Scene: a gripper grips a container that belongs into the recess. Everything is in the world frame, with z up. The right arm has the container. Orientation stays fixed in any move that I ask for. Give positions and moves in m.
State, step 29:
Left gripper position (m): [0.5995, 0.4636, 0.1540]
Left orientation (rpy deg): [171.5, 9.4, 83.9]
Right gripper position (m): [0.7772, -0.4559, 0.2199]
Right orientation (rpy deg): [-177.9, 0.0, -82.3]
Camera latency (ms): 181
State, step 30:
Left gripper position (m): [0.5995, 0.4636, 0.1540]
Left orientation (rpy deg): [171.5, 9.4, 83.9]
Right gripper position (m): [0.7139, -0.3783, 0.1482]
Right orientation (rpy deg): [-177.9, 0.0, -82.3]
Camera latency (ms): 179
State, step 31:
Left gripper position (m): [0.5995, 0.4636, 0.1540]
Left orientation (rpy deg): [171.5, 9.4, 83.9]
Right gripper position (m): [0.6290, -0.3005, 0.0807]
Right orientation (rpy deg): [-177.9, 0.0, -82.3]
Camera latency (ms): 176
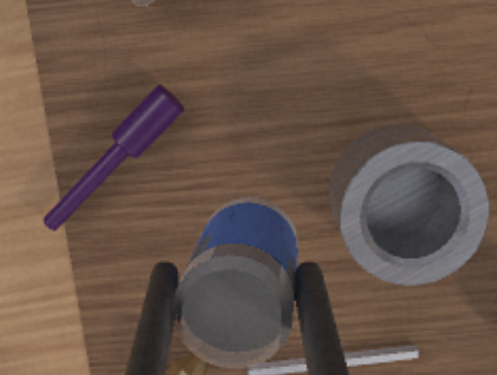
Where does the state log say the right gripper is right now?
[0.6290, -0.3005, 0.0807]
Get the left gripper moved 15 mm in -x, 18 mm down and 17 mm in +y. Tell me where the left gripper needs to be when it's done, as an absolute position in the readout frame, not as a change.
[0.5845, 0.4806, 0.1360]
